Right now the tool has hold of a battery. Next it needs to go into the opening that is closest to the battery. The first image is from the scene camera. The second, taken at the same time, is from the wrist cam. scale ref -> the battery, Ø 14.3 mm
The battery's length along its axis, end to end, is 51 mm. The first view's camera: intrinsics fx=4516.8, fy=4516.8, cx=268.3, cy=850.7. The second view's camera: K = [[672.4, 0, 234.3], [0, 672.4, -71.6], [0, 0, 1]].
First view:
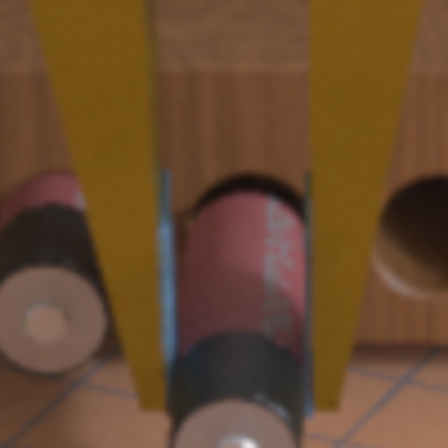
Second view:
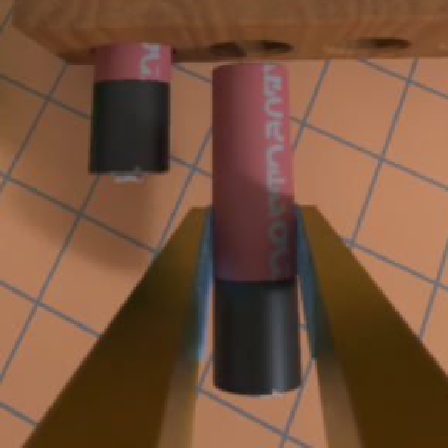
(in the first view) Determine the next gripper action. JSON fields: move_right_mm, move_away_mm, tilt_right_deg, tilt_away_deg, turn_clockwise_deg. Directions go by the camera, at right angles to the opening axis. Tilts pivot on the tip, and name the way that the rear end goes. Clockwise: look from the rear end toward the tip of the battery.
{"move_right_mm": 0.1, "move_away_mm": 0.0, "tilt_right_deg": 0, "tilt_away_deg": 0, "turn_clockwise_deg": 0}
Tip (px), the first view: (247, 250)
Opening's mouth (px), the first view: (248, 236)
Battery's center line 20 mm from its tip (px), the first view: (242, 328)
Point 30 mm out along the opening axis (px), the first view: (241, 354)
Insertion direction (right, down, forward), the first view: [0.02, -0.54, 0.84]
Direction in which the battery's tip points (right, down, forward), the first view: [0.02, -0.54, 0.84]
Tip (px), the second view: (249, 68)
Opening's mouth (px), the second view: (249, 49)
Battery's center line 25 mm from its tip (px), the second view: (253, 214)
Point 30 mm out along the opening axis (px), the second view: (253, 223)
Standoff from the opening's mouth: 3.6 mm
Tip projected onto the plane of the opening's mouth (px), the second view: (249, 49)
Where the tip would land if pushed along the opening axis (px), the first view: (248, 236)
